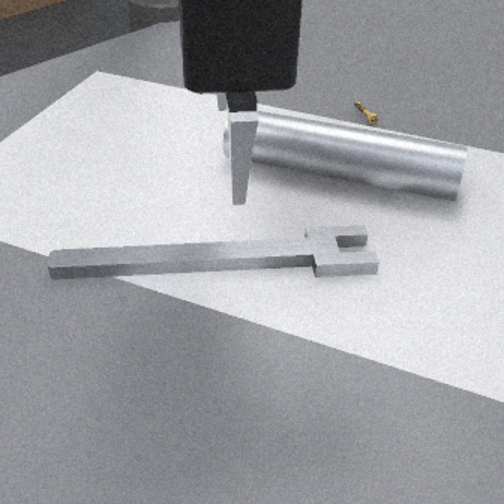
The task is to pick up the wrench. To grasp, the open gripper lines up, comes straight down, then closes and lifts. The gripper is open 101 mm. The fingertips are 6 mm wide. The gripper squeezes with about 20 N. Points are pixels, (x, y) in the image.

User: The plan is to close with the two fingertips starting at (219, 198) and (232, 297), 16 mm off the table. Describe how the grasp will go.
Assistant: The fingers miss it, and close on air.
